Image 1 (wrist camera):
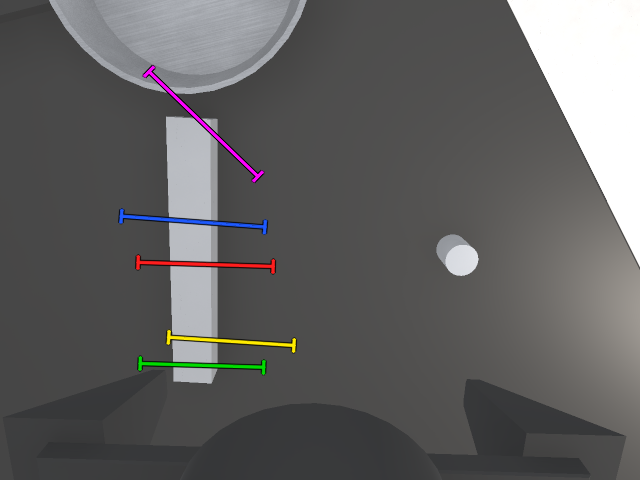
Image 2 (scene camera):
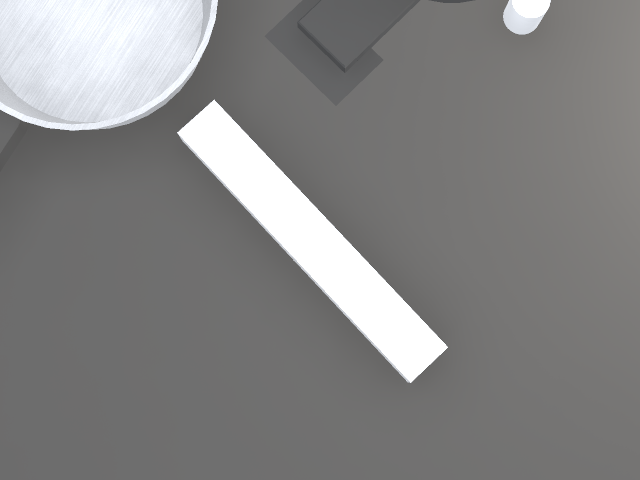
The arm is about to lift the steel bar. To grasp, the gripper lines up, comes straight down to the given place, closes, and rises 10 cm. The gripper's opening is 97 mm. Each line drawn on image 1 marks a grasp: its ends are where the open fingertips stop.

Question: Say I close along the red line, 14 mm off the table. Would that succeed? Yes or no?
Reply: Yes

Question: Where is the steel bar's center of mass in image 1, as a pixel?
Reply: (194, 256)
